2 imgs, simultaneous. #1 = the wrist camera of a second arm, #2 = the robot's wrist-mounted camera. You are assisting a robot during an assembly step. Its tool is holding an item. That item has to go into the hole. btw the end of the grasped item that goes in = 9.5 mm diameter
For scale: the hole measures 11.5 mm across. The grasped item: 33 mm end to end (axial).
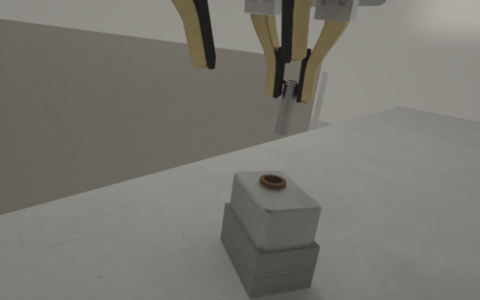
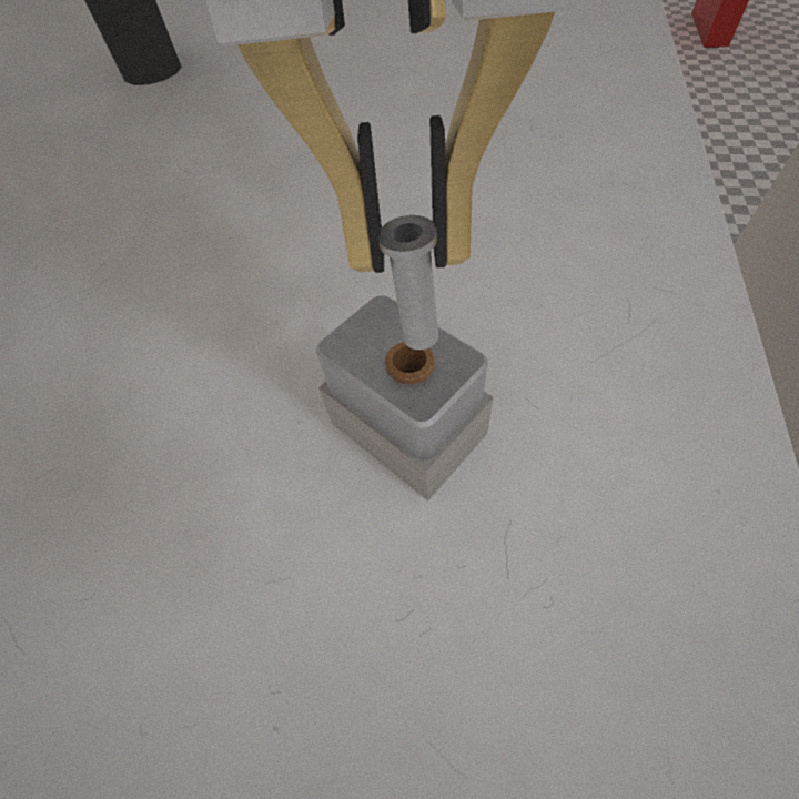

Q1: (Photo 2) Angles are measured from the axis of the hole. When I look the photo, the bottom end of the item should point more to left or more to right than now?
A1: left

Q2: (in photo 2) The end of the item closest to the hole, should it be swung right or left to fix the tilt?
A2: It should be swung left.

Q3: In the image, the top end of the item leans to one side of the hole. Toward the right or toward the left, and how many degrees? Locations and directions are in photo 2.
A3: Toward the left, 3.3°

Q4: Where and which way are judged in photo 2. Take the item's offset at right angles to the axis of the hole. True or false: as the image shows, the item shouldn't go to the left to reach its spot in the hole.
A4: False

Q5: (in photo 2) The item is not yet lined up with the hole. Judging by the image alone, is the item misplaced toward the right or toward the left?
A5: Toward the right

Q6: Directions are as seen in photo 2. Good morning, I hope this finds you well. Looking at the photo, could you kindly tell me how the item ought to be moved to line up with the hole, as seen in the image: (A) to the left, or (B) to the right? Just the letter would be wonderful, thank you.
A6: A

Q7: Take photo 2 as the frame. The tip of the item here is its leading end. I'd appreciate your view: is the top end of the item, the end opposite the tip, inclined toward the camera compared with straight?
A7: No

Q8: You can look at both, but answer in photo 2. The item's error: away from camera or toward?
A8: Toward the camera.

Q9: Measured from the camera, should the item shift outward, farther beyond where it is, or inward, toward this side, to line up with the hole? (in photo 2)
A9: Outward
